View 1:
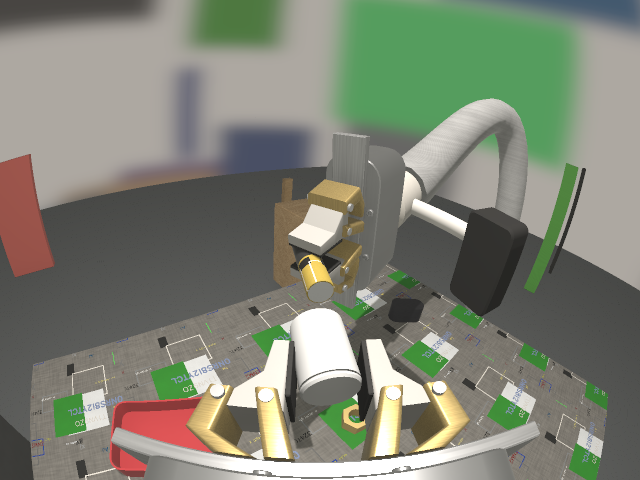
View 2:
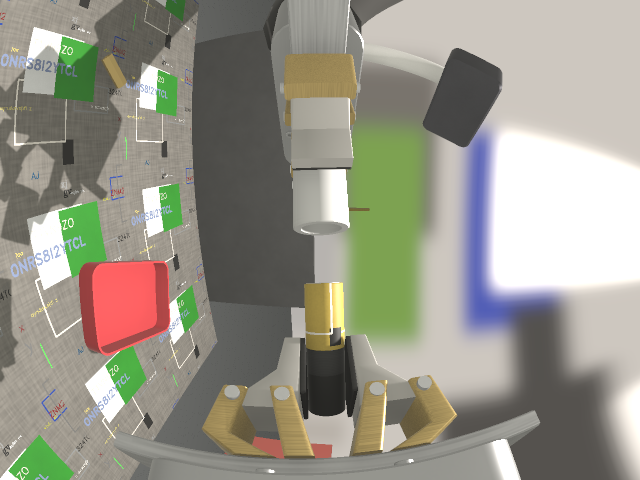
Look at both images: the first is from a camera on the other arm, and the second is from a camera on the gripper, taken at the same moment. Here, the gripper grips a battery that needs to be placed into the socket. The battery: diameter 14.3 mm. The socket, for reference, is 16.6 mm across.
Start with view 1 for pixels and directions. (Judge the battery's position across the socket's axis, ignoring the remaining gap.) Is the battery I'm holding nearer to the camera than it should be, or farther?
It's farther than it should be.
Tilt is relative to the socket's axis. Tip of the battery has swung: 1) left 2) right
2
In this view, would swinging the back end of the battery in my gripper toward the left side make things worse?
Yes
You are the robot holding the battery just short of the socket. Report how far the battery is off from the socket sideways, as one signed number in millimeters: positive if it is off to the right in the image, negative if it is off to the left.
+6 mm
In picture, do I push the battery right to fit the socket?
No
